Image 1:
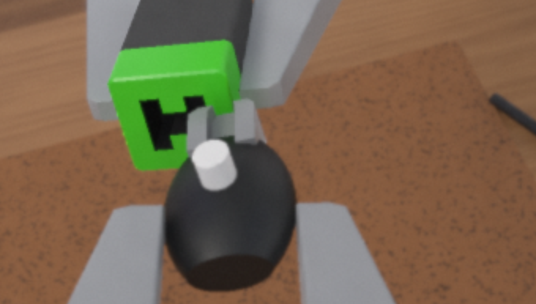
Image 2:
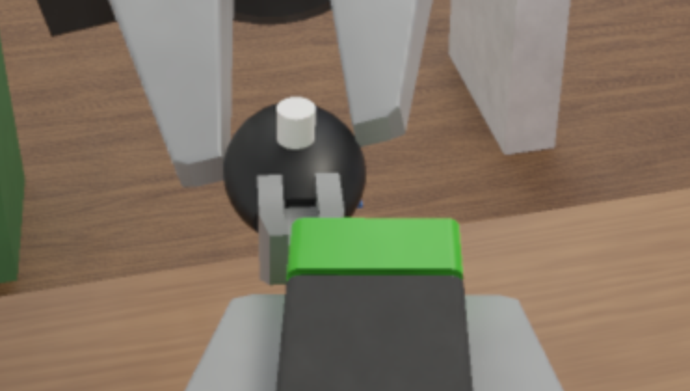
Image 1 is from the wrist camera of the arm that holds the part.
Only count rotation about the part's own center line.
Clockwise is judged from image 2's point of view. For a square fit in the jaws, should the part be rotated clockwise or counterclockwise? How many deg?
14.2° counterclockwise
